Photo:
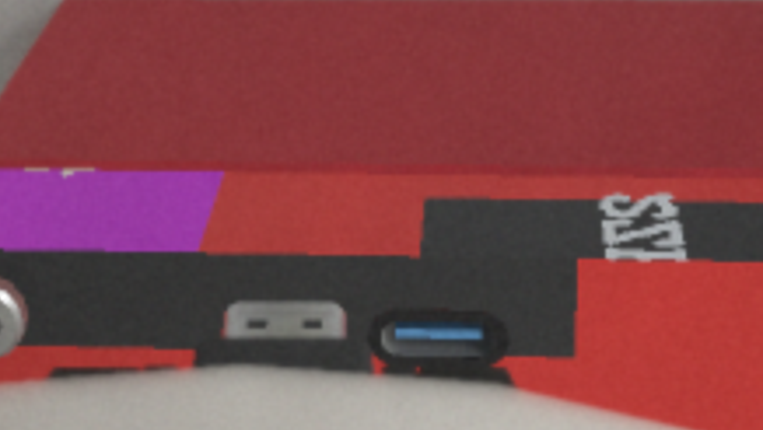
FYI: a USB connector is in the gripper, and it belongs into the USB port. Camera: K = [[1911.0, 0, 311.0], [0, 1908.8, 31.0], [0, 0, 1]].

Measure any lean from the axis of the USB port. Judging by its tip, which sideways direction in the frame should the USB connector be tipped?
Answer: Right
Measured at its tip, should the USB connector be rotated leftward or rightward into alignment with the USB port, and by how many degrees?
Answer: Rightward, 5°
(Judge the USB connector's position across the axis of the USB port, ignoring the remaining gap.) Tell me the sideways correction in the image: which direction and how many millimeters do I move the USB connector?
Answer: Right, 11.1 mm
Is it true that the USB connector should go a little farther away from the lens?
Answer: Yes
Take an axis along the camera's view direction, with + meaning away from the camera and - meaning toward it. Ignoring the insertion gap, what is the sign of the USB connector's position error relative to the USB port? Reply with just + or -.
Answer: -
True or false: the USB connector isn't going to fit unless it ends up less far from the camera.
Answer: False
